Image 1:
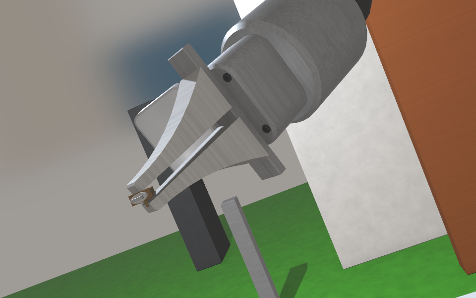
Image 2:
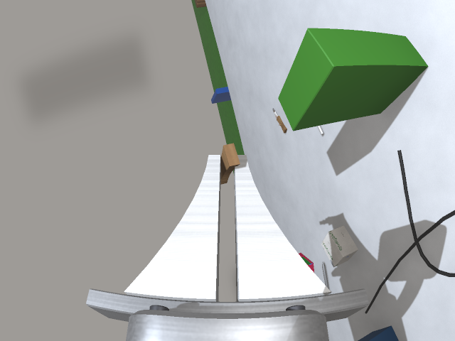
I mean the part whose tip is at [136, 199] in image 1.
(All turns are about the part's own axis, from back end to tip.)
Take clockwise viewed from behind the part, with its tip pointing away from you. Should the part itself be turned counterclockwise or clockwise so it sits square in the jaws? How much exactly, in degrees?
Clockwise, 16 deg
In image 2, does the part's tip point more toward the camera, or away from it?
Away
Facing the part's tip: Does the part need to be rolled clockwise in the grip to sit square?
No
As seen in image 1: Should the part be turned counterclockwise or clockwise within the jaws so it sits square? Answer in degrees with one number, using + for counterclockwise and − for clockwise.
16
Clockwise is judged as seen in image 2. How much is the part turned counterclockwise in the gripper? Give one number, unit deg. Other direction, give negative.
16
